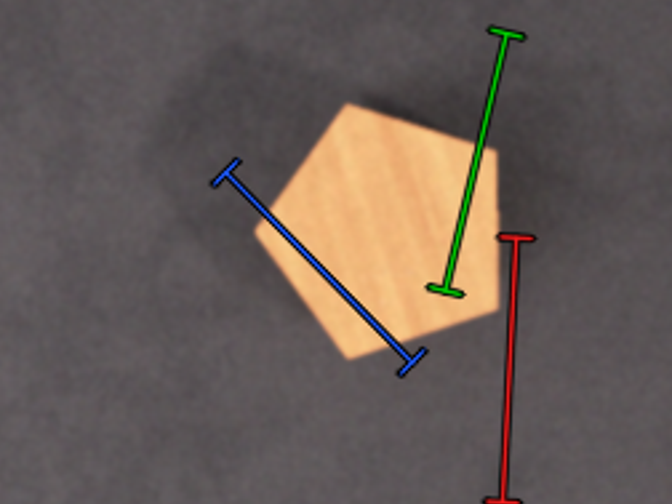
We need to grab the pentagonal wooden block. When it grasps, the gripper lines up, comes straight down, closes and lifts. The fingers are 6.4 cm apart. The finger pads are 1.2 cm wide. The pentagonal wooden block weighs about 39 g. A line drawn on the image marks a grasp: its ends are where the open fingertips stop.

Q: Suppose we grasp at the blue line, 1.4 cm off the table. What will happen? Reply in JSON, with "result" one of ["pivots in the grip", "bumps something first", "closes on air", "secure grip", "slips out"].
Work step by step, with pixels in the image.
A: Open fingertips: (225, 172) and (412, 362)
Way in: clear.
The fingers overlap it by 1.5 cm from their tips.
Width at the pads: 4.2 cm
Once gripped, the pads press on it about 20° from head-on.
Weight: about 39 g
Center of mass: (388, 226), 2.0 cm horizontally from the middle of where it's gripped
The pads can hold that.
Answer: {"result": "secure grip"}
